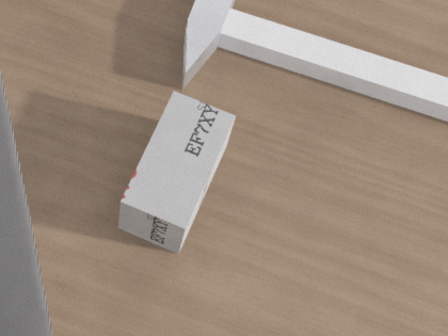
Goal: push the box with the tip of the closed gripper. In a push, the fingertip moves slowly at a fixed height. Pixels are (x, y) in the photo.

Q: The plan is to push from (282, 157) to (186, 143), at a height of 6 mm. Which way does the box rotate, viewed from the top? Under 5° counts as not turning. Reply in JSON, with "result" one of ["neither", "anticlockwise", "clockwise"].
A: {"result": "anticlockwise"}
